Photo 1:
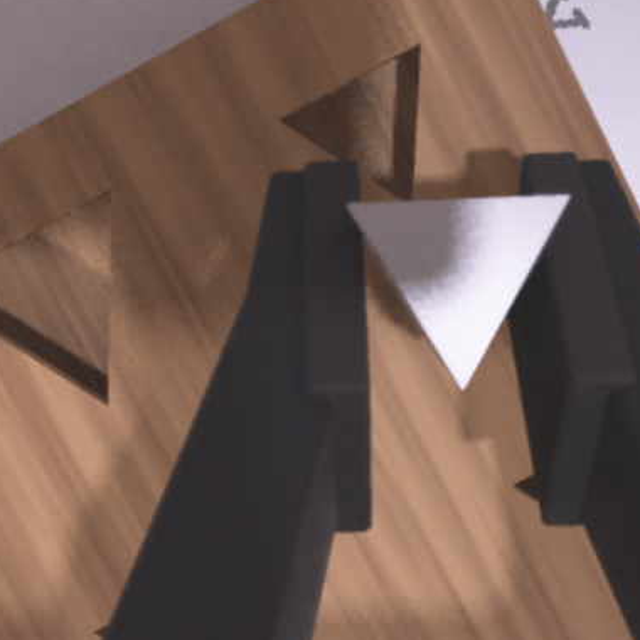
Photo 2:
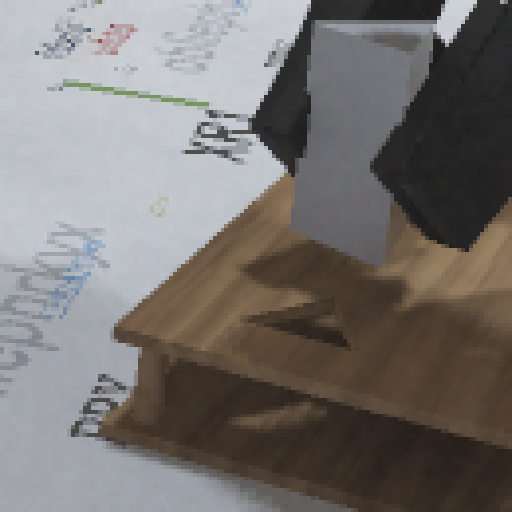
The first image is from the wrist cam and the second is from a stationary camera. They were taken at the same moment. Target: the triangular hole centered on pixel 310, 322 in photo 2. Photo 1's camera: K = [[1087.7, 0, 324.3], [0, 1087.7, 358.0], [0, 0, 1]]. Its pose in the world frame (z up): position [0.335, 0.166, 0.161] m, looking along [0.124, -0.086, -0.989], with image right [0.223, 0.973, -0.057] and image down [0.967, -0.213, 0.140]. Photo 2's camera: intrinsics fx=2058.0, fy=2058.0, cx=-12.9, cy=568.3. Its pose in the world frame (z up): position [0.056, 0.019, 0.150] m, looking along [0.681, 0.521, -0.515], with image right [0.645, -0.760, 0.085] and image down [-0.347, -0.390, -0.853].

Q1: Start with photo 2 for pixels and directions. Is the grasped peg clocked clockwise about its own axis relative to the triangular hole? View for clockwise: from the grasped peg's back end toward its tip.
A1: yes
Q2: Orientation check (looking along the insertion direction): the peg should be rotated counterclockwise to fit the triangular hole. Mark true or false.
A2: True
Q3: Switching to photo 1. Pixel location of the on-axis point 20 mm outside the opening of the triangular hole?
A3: [367, 110]
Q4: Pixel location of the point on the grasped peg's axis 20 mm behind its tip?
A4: [445, 260]
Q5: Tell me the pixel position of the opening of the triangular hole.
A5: [370, 123]
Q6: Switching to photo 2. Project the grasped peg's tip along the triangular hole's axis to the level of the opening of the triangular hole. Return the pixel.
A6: [350, 286]
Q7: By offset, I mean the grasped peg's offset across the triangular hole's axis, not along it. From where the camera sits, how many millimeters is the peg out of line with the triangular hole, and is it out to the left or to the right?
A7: 5.2 mm, to the right
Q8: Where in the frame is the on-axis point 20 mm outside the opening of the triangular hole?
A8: [332, 203]
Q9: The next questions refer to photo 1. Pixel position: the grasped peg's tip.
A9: [430, 257]
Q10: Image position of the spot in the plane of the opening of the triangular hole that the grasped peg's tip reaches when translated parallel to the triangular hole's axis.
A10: [427, 254]
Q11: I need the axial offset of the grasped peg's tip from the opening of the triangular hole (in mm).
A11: 7.9
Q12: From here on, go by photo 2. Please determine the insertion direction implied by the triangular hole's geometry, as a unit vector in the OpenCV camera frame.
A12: [-0.08, 0.85, 0.51]
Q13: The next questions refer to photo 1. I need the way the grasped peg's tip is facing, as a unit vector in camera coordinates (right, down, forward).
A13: [0.02, -0.11, 0.99]
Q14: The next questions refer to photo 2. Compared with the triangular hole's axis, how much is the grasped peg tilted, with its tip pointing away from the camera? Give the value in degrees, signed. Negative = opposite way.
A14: 0
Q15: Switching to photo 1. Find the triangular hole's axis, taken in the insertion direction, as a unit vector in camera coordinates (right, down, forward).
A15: [0.06, -0.14, 0.99]
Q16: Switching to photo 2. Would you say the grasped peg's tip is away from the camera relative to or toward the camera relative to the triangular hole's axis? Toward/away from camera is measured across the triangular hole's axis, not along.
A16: away
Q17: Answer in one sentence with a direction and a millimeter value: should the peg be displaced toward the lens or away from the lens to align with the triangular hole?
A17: It should be displaced 17.6 mm toward the lens.
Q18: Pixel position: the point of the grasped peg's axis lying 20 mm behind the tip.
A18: [375, 122]
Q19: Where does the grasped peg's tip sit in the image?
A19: [359, 241]
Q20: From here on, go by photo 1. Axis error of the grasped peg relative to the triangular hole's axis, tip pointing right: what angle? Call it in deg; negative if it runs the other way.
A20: -2
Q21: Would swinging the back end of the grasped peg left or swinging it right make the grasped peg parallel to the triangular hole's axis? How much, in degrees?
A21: 2° left
